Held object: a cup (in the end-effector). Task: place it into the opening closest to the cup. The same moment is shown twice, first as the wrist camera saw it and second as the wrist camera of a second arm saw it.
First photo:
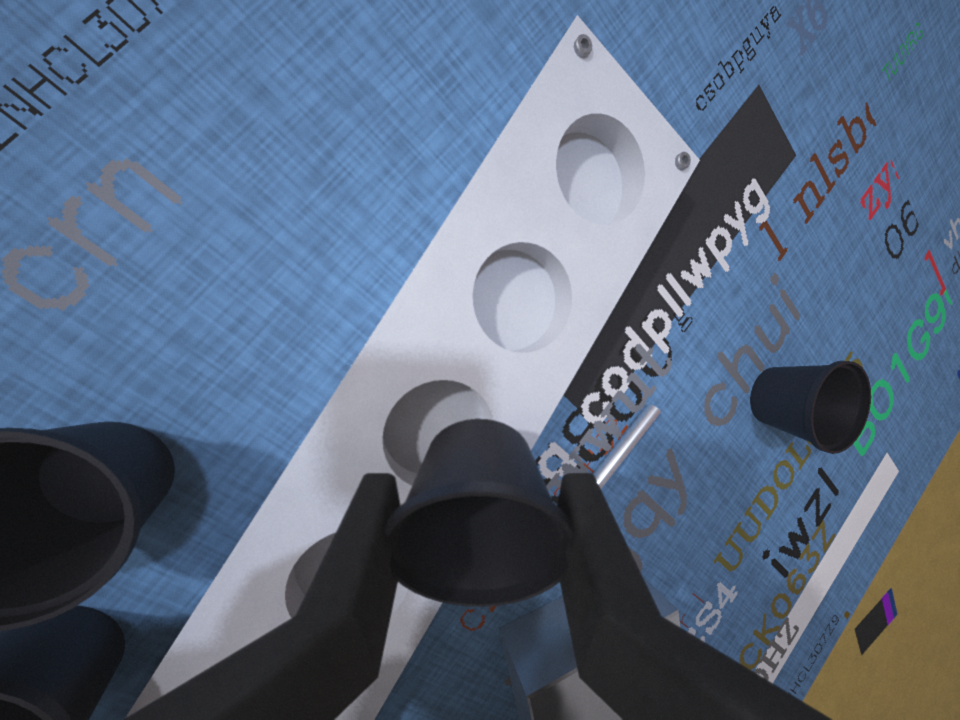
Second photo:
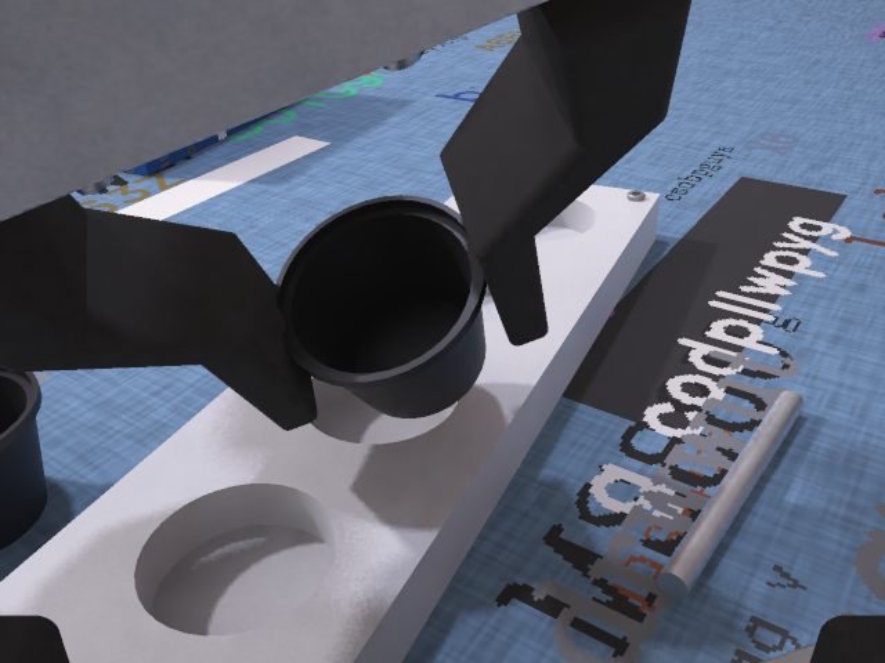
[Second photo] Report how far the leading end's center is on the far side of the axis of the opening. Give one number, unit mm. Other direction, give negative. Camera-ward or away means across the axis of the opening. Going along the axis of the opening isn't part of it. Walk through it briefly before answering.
The second photo: leading end at [418, 355], opening at [381, 393]
The first photo: leading end at [479, 459], opening at [441, 435]
Let g be the gap along the axis, d the offset away from the second photo's camera, and s the offset to the right in the second photo
s ≈ 7.5 mm
In the second photo it looks 6.1 mm out along the axis: 0.81 g + 0.59 d - 0.02 s = 6.1
In the first photo it looks 9.6 mm out along the axis: 0.37 g - 0.81 d + 0.46 s = 9.6
Solving: g = 9.9 mm, d = -3.1 mm
Answer: -3.1
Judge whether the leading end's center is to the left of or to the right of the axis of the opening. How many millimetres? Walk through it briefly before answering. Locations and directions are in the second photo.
Leading end at [418, 355], opening at [381, 393]
Gap along the axis ≈ 9.9 mm
Pushed straight in, it lands at [421, 399]
Its miss has a component of 39.6 px right
Scale that way ≈ 5.29 px/mm
Offset = 39.6 / 5.29 = 7.5 mm
Answer: Right, 7.5 mm
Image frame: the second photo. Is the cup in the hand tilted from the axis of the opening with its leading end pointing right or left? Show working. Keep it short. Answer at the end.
Leading end at [418, 355]
20 mm back along its center line: [382, 295]
If it were straight, that would be at [411, 257]
The difference has a component of 32.1 px left
At about 6.07 px/mm, that's 32.1 / 6.07 = 5.3 mm
Its tail end leans asin(5.3 / 20) = 15° that way, so its leading end points right
Answer: Right
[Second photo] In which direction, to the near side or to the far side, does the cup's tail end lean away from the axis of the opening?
Near side
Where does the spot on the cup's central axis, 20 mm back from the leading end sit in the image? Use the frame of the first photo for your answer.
[478, 537]
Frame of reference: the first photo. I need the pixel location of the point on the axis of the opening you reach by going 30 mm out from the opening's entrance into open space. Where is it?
[472, 489]
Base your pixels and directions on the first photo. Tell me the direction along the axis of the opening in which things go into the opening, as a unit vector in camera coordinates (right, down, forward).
[-0.30, -0.10, 0.95]
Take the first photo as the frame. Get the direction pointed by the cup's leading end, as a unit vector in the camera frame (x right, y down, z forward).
[0.00, -0.49, 0.87]
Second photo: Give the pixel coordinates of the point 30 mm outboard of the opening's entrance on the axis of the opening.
[366, 252]
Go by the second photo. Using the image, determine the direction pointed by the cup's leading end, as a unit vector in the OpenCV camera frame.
[0.26, 0.51, 0.82]
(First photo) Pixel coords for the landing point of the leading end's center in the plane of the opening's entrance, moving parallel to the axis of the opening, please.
[468, 444]
